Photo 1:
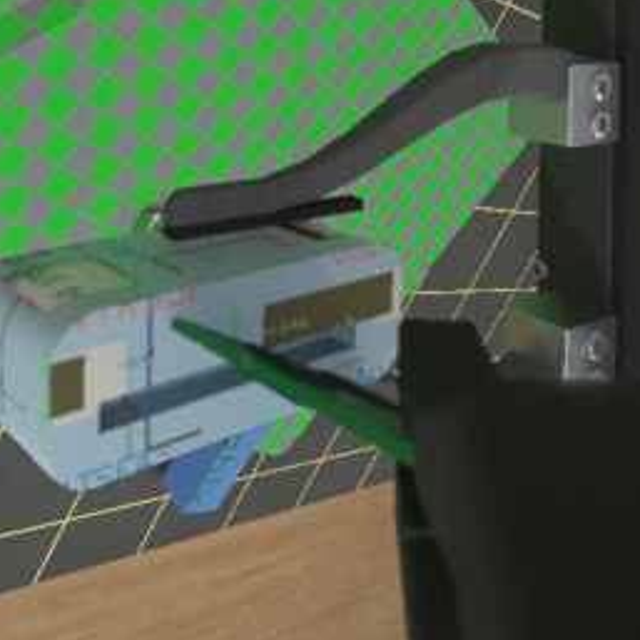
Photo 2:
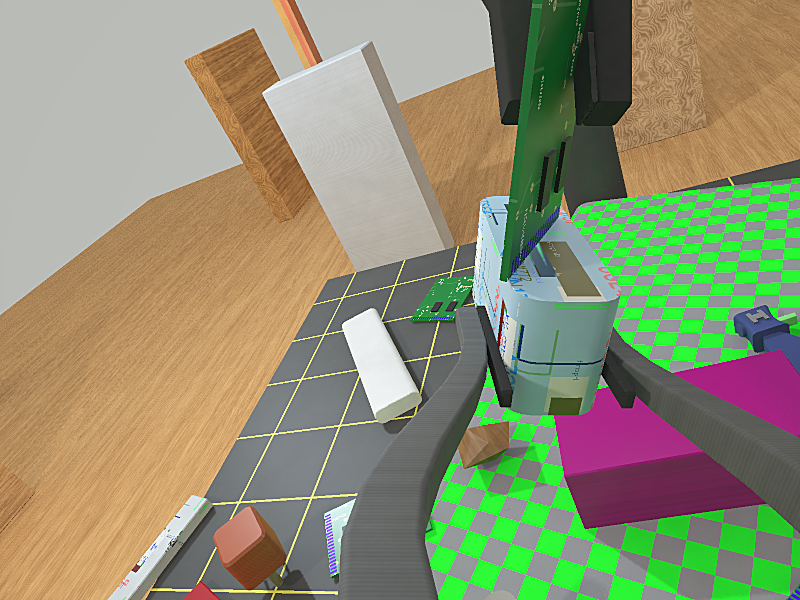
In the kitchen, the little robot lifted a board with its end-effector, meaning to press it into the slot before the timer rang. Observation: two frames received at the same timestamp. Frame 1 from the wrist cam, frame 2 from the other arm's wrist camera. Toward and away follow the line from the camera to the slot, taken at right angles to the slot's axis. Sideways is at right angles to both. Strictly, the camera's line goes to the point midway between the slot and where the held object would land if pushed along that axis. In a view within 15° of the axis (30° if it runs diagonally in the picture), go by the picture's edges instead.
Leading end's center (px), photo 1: (277, 360)
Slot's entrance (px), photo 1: (241, 371)
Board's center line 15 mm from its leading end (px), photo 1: (348, 398)
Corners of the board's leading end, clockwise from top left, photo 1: (174, 315), (368, 388), (364, 398), (168, 327)
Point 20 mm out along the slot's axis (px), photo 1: (336, 426)
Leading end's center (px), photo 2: (532, 245)
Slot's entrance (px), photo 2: (527, 235)
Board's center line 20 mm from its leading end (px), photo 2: (545, 158)
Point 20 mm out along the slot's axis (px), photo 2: (538, 151)
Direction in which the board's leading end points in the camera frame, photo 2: [-0.01, 0.87, 0.50]
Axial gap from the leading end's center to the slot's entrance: 0.2 mm
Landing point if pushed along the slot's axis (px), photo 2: (532, 246)
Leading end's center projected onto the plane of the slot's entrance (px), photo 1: (277, 360)
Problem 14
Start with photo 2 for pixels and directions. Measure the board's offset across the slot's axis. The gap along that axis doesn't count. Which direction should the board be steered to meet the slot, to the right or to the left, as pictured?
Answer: It should be steered to the left.
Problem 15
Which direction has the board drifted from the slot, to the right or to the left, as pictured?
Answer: It has drifted to the right.
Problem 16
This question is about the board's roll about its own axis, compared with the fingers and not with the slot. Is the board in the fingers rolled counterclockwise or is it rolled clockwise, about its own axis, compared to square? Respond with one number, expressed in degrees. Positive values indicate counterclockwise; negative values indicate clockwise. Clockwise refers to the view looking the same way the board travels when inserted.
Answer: -29
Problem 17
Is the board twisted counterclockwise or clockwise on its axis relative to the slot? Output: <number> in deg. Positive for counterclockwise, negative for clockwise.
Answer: -29
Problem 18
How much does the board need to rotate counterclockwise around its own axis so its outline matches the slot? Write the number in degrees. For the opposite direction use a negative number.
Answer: 29
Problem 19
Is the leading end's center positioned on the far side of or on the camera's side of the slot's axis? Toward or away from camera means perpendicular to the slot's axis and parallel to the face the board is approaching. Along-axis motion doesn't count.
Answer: Camera's side
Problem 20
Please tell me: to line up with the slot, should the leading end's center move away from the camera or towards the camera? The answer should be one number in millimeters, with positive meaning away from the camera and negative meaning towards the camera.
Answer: 6.0
